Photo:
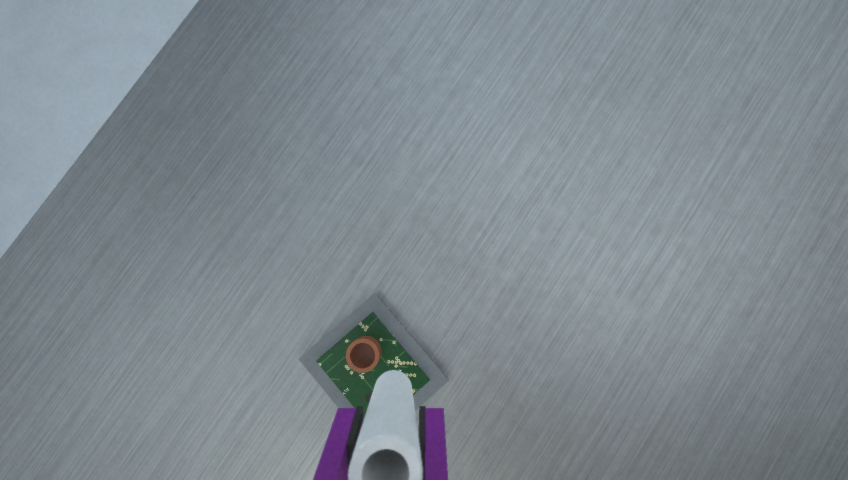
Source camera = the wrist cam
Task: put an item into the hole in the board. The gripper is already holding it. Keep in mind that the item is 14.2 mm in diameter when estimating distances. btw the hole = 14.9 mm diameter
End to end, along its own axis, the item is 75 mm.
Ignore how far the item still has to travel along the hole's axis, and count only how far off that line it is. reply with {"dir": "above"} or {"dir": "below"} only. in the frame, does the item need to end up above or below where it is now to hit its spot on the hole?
{"dir": "below"}
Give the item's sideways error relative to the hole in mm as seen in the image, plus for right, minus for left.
+25.8 mm
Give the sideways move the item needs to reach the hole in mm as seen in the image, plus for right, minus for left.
-25.8 mm
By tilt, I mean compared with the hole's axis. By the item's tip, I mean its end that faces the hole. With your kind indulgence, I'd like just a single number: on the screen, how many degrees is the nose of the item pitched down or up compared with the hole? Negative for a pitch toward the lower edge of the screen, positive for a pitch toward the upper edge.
-3°
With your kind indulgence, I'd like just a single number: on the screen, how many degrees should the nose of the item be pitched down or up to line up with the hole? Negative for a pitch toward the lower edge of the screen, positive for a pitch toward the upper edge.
+3°
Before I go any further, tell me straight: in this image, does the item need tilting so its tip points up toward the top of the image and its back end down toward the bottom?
Yes
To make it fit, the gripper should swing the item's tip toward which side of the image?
Right
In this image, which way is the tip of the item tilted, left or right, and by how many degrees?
Left, 4 degrees
